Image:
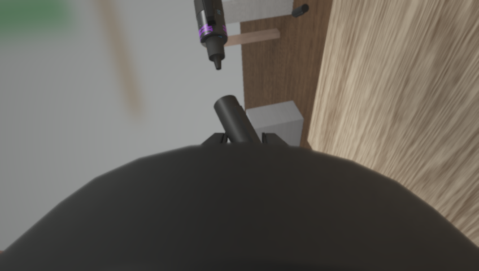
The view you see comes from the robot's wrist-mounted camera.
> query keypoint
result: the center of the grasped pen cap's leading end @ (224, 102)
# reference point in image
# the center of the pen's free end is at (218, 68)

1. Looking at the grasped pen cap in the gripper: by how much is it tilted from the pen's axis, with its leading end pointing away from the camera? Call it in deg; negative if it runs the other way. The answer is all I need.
13
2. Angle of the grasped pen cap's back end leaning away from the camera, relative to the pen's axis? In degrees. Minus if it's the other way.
-13
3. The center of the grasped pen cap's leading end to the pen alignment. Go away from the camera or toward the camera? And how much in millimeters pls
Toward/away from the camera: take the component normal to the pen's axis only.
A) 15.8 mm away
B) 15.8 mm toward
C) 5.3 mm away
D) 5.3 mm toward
D
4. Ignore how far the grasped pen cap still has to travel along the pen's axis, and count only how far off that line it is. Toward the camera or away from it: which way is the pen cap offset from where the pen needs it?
Away
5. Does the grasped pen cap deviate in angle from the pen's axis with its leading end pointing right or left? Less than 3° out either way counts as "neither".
Left
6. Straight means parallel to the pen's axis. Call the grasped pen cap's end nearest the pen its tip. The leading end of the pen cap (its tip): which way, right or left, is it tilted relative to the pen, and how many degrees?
Left, 15°
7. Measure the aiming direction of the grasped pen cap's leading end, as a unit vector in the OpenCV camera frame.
[-0.41, -0.81, 0.41]
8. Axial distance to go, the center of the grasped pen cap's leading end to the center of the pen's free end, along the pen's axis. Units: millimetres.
17.5 mm
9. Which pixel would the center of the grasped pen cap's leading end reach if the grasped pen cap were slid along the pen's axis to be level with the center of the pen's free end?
(220, 73)
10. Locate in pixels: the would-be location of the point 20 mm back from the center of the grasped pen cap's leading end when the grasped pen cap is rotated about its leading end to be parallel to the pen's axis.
(230, 138)
